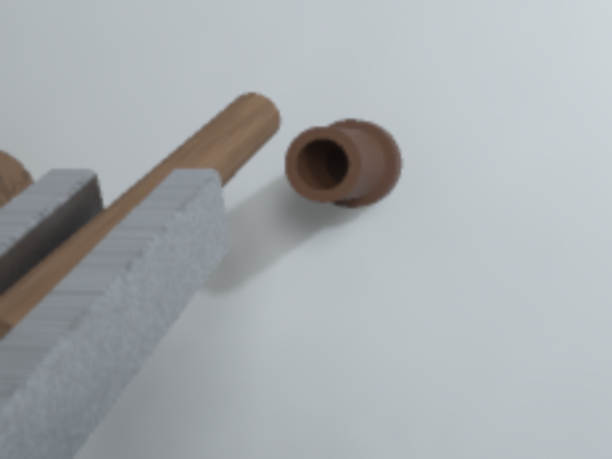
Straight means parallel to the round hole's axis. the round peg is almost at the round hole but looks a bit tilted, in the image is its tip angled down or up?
its tip is angled up.
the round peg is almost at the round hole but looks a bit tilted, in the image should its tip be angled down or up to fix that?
its tip should be angled down.
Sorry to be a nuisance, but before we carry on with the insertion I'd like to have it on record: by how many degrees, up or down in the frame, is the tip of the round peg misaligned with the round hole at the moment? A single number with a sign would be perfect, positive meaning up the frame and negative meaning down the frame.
+23°
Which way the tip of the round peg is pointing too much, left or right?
It points too much to the right.
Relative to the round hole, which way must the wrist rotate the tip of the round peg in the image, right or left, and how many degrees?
Left, 4 degrees
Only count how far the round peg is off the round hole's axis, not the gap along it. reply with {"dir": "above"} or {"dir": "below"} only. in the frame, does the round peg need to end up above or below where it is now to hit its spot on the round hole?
{"dir": "below"}
